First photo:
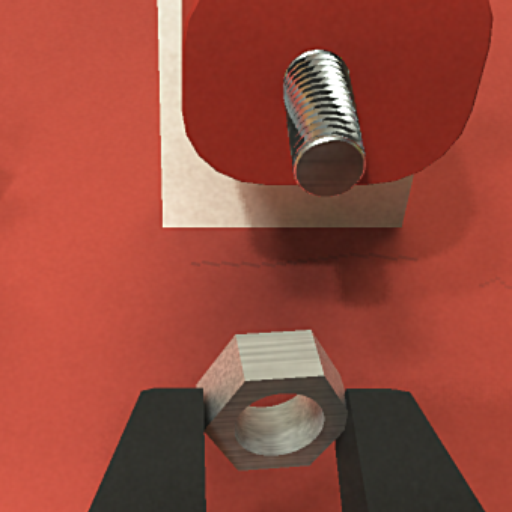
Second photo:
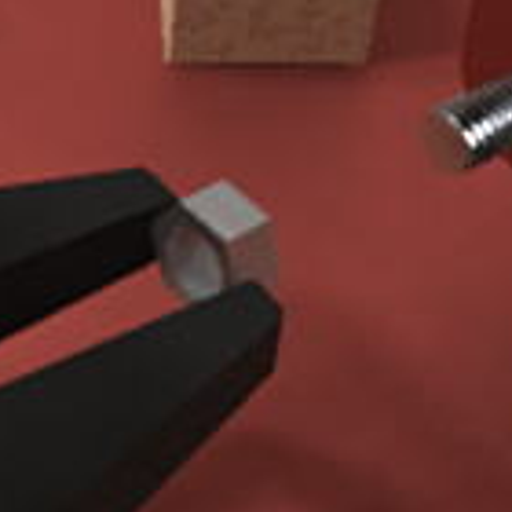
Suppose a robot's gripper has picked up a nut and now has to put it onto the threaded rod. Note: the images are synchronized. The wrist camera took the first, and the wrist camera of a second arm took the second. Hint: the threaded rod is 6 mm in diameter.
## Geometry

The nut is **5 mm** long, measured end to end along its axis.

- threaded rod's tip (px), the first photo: (329, 169)
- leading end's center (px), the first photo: (268, 377)
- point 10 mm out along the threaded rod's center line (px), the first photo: (343, 252)
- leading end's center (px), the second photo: (240, 240)
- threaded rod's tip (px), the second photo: (443, 143)
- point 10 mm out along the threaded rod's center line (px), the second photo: (346, 188)
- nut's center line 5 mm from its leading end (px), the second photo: (195, 264)
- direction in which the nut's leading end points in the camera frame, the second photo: [0.78, -0.39, 0.49]
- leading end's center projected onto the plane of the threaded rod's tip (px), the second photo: (387, 171)
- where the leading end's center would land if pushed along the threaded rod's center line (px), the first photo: (257, 241)
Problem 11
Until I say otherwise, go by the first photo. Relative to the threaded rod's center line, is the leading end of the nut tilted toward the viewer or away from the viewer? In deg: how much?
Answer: away, 4 degrees
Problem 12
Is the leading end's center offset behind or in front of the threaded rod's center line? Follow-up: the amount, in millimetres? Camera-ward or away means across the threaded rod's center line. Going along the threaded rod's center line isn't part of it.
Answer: behind, 6.4 mm
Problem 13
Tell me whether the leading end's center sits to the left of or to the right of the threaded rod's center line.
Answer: left
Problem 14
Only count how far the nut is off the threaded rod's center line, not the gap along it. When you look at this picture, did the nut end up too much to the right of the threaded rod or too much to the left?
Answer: left
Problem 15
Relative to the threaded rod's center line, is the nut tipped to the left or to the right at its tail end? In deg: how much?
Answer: right, 6 degrees
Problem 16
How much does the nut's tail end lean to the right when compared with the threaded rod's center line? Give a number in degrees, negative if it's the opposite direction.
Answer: 6
